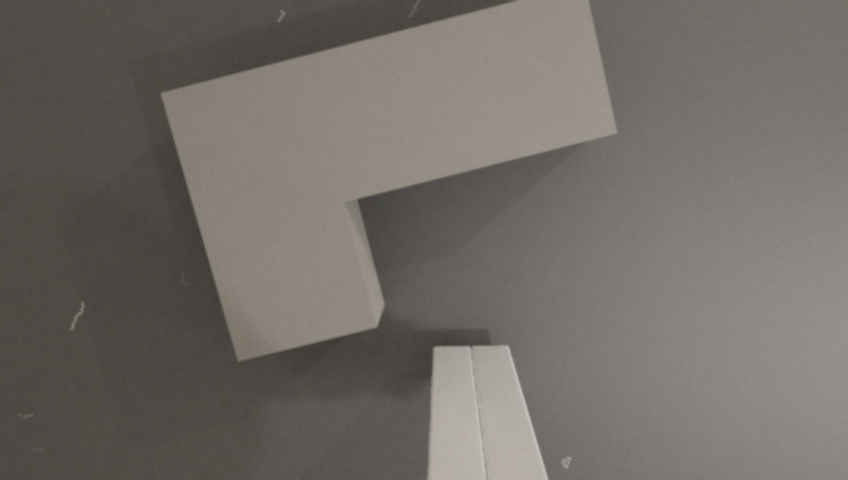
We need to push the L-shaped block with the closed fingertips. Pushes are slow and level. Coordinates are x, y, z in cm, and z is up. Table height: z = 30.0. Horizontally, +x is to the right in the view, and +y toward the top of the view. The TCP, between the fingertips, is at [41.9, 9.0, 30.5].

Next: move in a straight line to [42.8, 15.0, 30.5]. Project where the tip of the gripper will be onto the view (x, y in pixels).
[510, 109]

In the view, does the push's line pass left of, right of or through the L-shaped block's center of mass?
Right of it

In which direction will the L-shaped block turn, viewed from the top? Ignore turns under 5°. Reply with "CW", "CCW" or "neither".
CCW

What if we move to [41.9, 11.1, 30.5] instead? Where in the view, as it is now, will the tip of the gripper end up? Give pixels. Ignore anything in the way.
[471, 282]
